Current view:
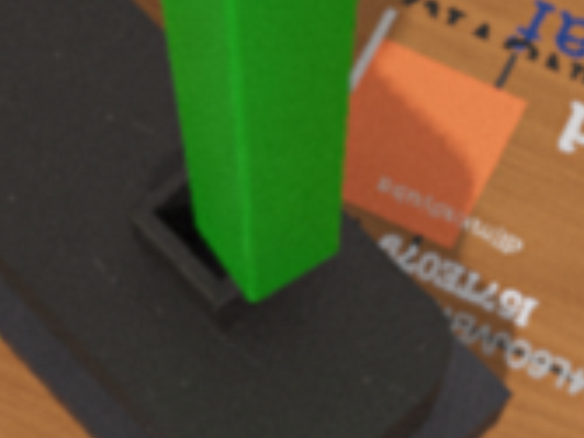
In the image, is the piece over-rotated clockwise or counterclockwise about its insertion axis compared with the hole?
clockwise

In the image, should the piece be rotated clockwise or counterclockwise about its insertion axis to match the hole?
counterclockwise

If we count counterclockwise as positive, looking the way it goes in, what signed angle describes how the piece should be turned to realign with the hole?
9°

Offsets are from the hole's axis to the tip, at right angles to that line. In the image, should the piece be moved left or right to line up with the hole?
Left

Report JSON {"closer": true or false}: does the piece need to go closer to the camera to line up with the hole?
{"closer": false}
